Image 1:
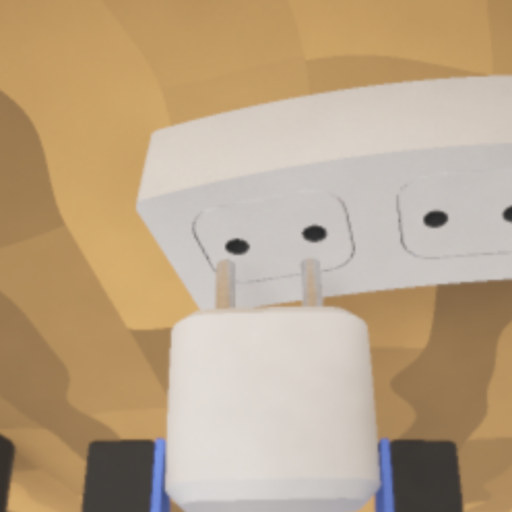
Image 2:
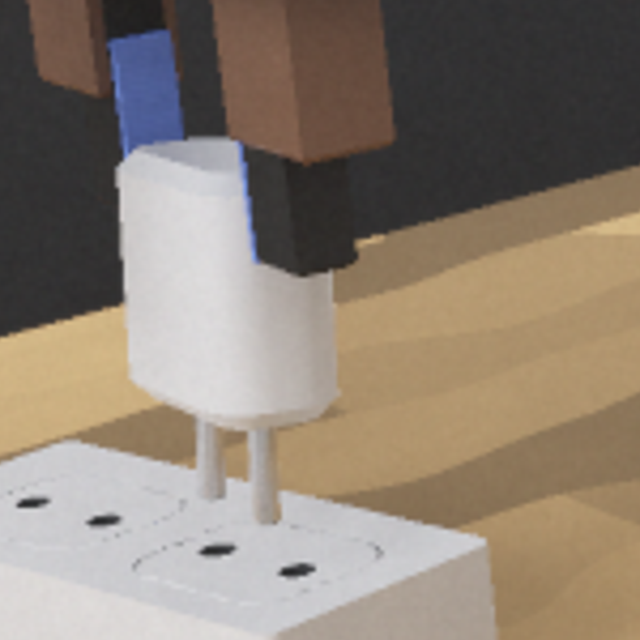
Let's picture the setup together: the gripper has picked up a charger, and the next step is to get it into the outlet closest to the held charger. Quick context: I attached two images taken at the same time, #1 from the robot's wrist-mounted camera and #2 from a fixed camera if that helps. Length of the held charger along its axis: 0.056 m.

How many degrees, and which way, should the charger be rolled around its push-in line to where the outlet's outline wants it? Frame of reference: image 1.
14.4° counterclockwise.

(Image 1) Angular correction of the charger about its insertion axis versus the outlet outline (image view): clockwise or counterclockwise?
counterclockwise

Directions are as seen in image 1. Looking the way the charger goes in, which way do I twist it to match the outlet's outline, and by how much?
Counterclockwise, 14.4°

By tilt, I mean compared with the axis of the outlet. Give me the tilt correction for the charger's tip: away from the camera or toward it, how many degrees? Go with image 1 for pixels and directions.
Away from the camera, 4.6°

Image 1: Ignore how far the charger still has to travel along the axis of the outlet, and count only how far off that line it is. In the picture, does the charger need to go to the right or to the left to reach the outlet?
It needs to go to the right.

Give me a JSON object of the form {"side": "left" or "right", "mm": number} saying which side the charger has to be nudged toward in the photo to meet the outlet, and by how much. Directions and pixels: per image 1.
{"side": "right", "mm": 1.7}

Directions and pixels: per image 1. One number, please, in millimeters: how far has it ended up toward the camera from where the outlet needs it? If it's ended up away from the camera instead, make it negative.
+2.6 mm

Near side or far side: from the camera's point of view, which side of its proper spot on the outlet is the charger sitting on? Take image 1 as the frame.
Near side
